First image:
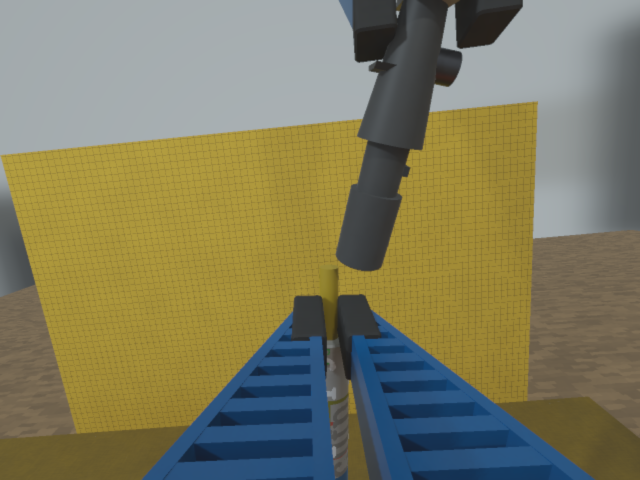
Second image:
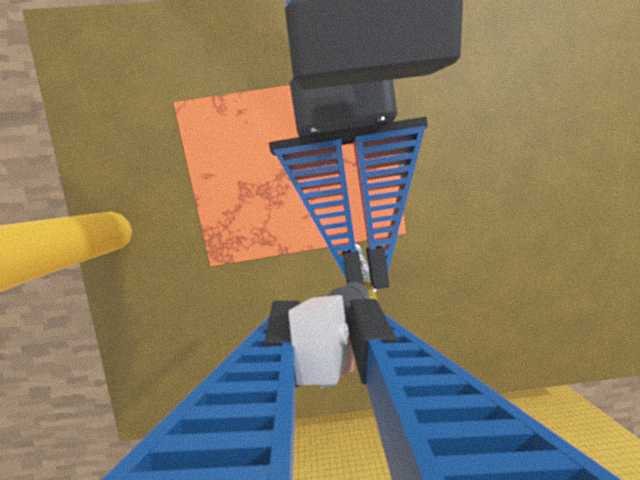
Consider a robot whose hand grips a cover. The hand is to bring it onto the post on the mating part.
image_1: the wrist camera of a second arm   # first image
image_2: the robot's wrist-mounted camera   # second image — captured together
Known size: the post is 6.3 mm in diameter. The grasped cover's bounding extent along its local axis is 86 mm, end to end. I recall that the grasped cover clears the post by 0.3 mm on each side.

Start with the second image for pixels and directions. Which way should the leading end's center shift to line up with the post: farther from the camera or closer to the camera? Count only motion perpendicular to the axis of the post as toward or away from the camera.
farther
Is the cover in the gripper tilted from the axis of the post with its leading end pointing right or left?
right
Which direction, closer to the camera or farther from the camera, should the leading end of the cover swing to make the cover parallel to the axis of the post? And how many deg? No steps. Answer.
closer, 16.1°
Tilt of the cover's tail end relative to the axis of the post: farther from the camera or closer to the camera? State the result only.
closer
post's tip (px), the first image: (329, 266)
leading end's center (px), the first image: (358, 259)
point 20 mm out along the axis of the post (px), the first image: (328, 206)
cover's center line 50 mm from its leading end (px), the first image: (405, 81)
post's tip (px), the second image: (372, 302)
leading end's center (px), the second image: (354, 296)
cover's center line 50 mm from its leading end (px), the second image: (338, 315)
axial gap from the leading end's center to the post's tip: 4 mm
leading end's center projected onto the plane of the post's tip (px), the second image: (354, 293)
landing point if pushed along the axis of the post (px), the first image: (358, 271)
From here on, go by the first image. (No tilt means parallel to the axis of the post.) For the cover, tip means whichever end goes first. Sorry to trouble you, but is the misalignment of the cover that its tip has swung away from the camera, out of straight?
Yes
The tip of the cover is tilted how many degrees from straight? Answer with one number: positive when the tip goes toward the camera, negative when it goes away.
-13.4°
